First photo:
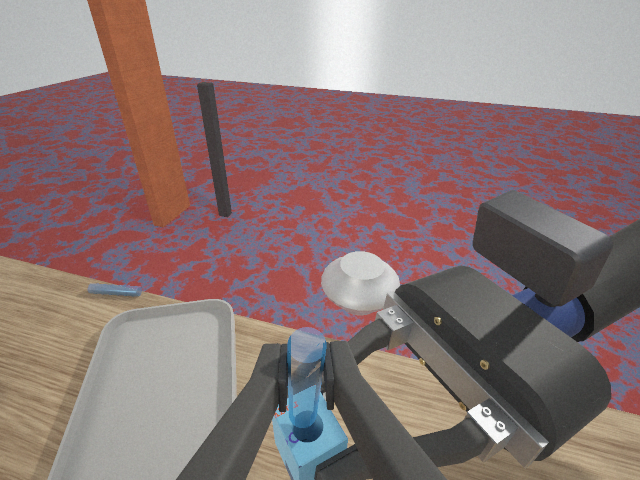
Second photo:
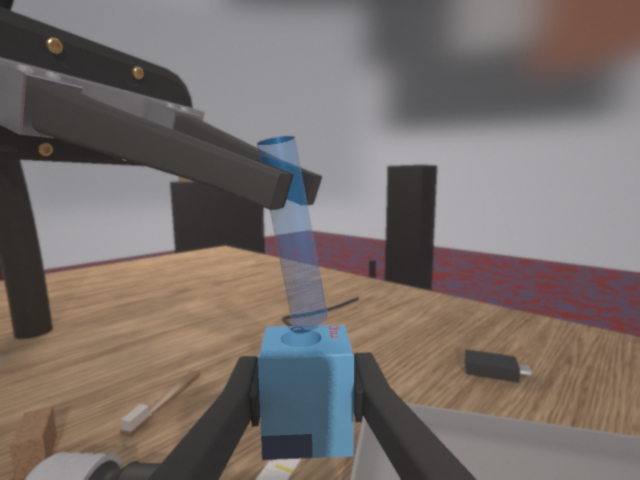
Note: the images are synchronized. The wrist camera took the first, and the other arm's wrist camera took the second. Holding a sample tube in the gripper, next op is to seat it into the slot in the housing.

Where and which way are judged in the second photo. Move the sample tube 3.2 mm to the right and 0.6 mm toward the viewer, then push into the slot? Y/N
No. That move goes the wrong way. Swing the sample tube's rear end 9.5 degrees to the right and 2.3 degrees toward the viewer, pivoting on its leading end. Shift the sample tube 3.2 mm to the left and 0.6 mm toward the viewer. Then push it straight in.
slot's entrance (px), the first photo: (307, 426)
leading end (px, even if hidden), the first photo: (302, 413)
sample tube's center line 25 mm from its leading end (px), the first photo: (304, 390)
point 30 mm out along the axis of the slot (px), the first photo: (306, 387)
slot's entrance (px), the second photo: (301, 337)
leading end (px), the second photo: (310, 320)
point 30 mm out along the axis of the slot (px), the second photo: (299, 251)
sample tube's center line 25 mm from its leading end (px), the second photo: (296, 249)
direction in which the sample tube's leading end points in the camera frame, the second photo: [0.18, 0.98, 0.12]
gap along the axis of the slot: 5.8 mm
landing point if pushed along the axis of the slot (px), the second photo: (310, 336)
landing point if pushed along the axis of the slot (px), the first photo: (303, 420)
